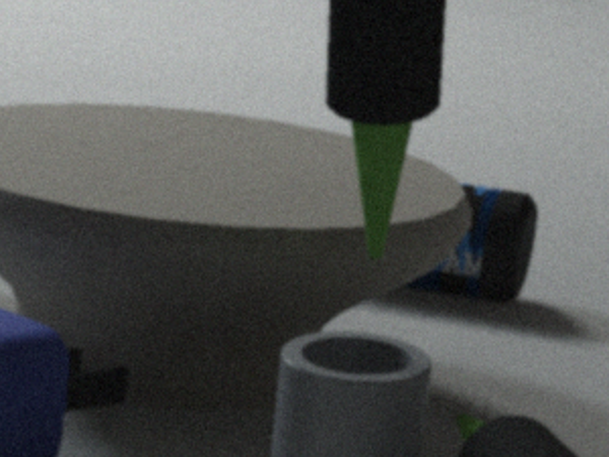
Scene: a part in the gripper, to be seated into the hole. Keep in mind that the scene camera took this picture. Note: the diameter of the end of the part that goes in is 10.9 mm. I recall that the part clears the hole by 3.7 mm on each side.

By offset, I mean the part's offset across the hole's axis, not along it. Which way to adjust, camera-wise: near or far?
Near.

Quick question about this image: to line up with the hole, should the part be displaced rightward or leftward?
It should be displaced leftward.

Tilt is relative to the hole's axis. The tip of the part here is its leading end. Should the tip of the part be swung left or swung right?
It should be swung left.

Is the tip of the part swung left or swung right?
It's swung right.

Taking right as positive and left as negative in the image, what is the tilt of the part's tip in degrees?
3°

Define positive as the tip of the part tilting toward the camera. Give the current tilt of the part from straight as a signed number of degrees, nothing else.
-5
